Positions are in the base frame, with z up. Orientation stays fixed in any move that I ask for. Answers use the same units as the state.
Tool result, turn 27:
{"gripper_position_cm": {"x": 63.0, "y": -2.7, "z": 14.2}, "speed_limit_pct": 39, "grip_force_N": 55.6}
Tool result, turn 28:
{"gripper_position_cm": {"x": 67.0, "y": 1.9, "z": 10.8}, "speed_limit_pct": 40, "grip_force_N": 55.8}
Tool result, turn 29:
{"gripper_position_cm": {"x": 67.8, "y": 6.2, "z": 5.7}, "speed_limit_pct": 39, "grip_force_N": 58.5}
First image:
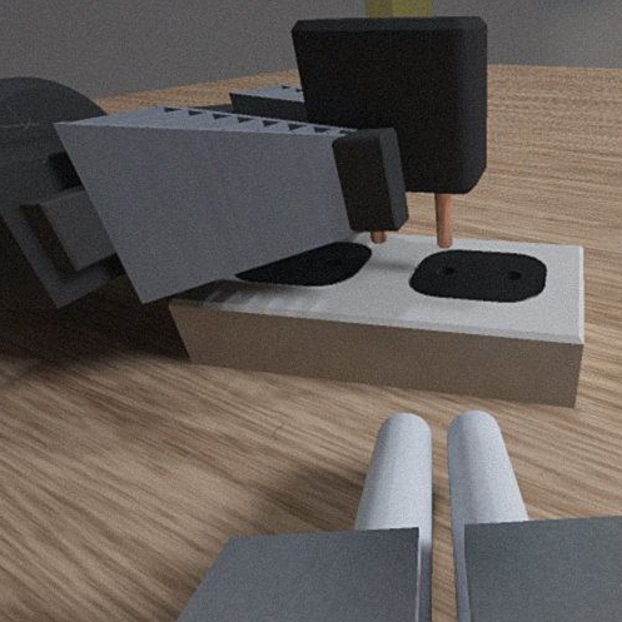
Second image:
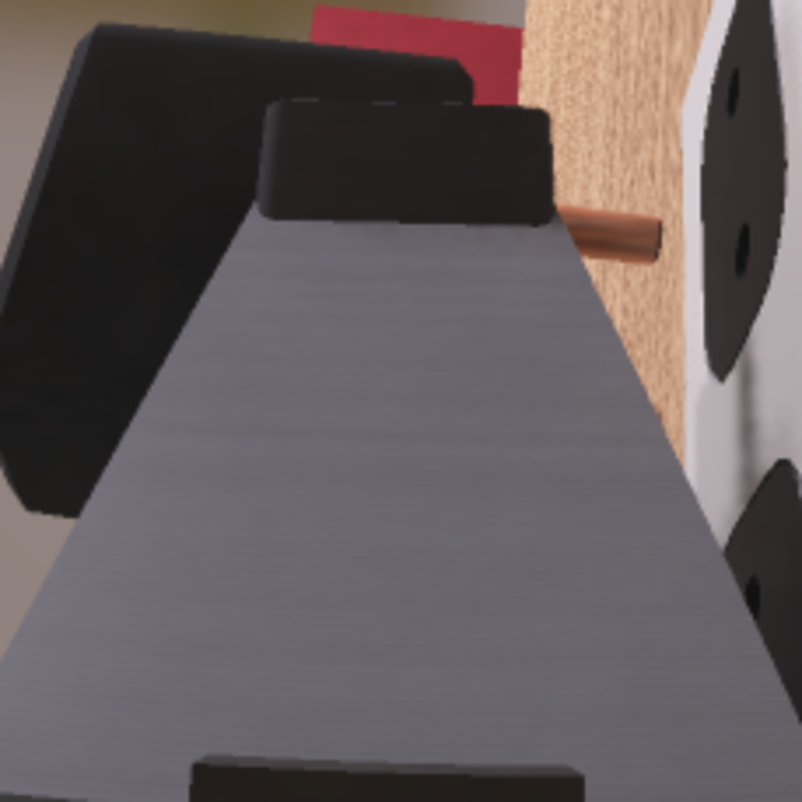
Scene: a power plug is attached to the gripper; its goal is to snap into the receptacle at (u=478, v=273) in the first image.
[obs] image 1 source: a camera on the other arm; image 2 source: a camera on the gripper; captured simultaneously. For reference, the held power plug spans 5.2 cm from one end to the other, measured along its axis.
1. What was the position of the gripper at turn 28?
{"x": 67.0, "y": 1.9, "z": 10.8}

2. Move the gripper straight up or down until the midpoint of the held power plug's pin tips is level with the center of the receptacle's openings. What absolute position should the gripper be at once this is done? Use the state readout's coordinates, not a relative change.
{"x": 67.8, "y": 6.2, "z": 4.9}

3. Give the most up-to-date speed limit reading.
39%
